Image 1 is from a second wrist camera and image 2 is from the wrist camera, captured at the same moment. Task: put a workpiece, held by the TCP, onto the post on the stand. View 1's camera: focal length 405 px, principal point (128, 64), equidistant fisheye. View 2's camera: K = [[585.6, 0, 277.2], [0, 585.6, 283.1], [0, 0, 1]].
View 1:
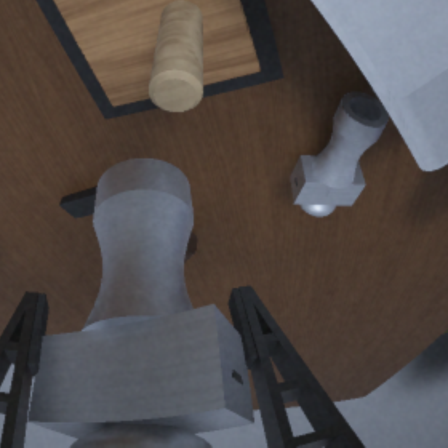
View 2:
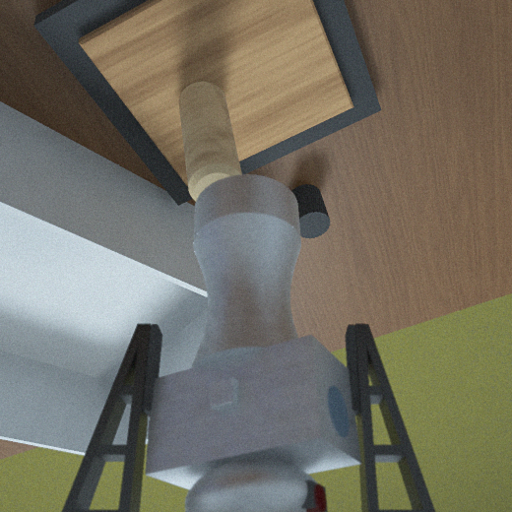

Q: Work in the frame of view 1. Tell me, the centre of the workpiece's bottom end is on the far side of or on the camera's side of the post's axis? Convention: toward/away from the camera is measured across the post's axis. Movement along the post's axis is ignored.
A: far side
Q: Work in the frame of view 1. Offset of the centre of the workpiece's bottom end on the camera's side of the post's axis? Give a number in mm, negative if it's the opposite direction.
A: -15.0
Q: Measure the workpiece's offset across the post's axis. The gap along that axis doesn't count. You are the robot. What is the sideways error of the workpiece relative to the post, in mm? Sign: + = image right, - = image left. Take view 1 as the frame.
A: -5.7 mm
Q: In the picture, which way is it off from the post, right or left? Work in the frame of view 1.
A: left
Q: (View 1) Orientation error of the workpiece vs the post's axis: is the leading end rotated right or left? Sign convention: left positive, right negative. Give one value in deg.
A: 6.7
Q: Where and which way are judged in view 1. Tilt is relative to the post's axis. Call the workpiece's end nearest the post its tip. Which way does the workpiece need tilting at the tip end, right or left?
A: Right
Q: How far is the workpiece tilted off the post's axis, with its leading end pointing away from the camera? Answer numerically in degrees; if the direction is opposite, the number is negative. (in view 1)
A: 8.4
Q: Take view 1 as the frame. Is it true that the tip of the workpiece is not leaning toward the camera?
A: Yes
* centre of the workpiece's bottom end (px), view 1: (143, 192)
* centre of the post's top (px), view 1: (175, 95)
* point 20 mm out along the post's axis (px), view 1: (170, 142)
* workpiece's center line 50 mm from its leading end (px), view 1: (142, 356)
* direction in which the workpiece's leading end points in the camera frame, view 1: [0.03, -0.46, 0.89]
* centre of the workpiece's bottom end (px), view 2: (246, 209)
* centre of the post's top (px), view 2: (216, 190)
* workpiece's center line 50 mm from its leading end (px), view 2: (251, 389)
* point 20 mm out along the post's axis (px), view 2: (224, 235)
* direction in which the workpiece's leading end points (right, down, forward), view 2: [-0.05, -0.84, 0.54]
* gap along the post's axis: 26.8 mm
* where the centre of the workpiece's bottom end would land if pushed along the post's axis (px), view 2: (234, 148)
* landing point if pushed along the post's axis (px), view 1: (153, 127)
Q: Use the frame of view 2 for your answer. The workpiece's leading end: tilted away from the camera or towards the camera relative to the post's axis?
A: towards
